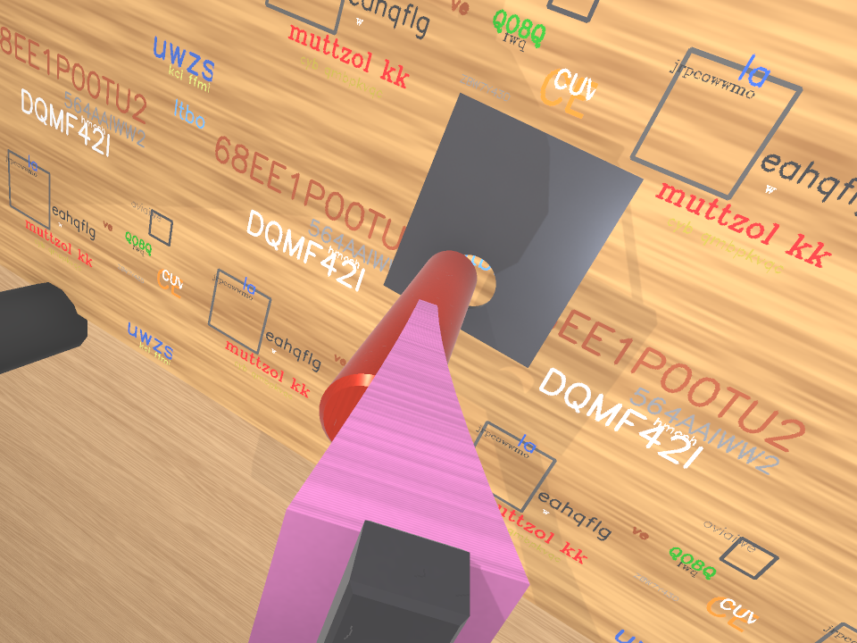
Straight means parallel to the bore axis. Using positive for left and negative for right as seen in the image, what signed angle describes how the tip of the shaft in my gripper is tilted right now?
9°

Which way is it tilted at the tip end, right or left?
left

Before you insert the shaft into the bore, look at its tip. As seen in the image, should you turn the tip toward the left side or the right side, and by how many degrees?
The right side, 9 degrees

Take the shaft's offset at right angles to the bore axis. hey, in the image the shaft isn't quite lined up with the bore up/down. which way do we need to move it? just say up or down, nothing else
down

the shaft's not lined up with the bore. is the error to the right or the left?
to the left

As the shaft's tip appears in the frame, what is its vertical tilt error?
Tip tilted up

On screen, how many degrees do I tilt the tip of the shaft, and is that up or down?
3°, down
